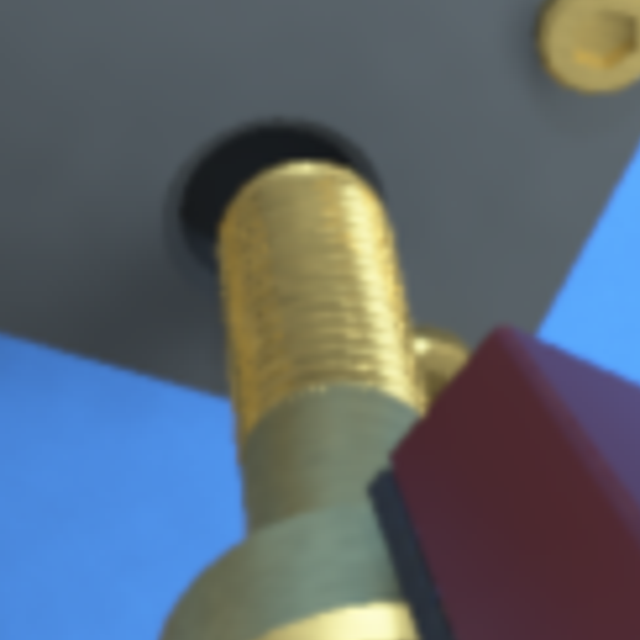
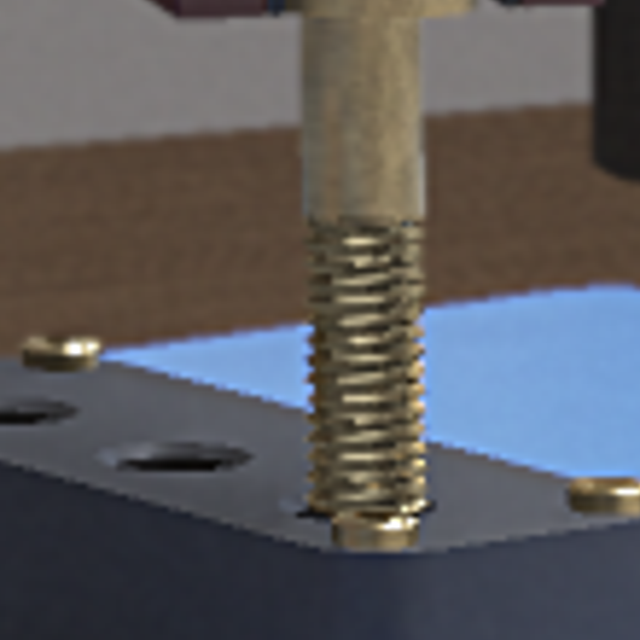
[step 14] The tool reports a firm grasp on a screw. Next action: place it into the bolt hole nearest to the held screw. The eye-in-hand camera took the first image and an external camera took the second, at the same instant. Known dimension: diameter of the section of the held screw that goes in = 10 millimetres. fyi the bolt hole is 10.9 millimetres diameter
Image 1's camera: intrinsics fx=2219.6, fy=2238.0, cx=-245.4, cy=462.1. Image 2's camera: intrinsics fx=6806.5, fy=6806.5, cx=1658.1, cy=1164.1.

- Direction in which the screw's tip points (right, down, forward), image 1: [0.13, -0.56, 0.82]

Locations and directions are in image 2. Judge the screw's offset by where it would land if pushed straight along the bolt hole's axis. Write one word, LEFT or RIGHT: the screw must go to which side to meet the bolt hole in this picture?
LEFT

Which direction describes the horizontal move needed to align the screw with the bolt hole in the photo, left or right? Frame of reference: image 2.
Left

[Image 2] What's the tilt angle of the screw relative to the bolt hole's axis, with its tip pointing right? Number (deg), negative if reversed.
0
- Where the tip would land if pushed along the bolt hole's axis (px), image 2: (367, 510)
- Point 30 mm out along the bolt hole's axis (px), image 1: (313, 513)
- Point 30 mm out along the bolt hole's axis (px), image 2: (352, 140)

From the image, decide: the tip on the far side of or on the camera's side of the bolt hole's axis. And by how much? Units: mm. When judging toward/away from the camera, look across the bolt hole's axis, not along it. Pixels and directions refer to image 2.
Camera's side, 1.8 mm
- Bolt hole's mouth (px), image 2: (356, 506)
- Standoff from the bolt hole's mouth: 0.2 mm
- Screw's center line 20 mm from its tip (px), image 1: (330, 419)
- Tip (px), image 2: (367, 508)
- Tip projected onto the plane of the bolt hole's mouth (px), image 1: (302, 232)
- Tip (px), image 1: (302, 234)
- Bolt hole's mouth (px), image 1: (272, 218)
